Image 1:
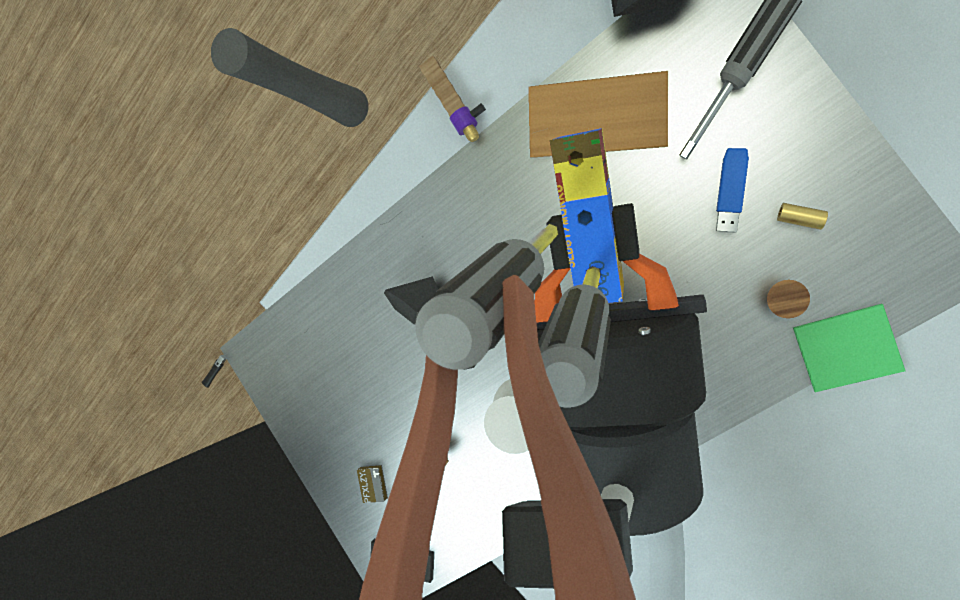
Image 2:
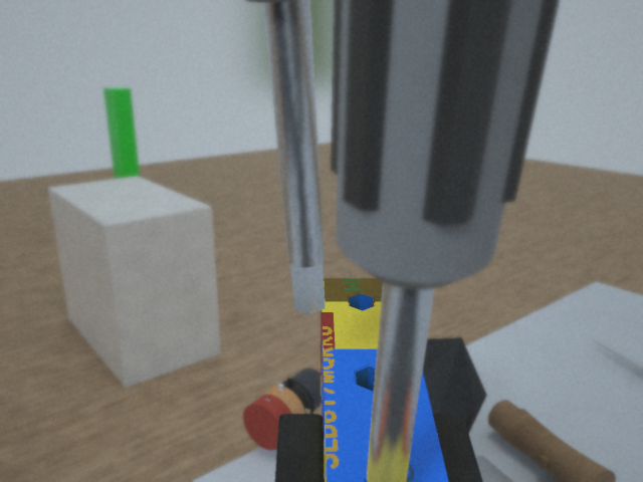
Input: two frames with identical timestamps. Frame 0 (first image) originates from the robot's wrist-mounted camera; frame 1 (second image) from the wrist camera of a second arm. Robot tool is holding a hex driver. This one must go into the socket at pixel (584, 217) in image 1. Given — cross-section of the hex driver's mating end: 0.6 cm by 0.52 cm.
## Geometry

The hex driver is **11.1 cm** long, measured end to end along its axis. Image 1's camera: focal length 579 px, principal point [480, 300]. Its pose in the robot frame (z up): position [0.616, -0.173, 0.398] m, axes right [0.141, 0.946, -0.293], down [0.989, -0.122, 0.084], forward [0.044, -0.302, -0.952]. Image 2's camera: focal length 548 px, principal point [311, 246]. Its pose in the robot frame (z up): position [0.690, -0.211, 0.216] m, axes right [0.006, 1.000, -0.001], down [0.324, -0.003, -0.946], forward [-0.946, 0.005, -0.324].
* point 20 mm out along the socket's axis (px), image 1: [580, 227]
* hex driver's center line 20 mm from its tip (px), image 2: [302, 203]
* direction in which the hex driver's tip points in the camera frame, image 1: [0.31, -0.31, 0.90]

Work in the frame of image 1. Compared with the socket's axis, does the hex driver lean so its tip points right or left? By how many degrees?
3° right

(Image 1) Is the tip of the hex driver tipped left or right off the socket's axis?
right
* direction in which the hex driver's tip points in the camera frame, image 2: [0.06, 0.85, 0.53]
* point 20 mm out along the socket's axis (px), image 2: [377, 292]
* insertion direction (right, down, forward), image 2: [0.00, 0.85, 0.53]
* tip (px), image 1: [550, 231]

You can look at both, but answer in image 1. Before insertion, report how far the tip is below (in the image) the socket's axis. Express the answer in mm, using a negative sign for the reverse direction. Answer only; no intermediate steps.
3

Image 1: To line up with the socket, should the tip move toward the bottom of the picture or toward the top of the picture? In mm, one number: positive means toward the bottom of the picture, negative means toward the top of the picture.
-3
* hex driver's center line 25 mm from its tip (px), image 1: [536, 246]
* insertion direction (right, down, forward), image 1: [0.25, -0.31, 0.92]
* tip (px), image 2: [310, 305]
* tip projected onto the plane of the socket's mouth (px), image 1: [556, 223]
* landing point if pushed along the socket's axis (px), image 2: [310, 378]
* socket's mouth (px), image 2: [370, 376]

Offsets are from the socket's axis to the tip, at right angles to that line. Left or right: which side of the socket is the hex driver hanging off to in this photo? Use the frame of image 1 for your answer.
left

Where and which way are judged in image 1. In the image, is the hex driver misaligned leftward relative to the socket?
Yes

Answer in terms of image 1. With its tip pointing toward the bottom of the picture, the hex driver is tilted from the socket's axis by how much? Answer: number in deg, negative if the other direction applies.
-1

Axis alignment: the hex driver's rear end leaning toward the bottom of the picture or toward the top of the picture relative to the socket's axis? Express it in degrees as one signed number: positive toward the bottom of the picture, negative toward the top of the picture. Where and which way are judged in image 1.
1
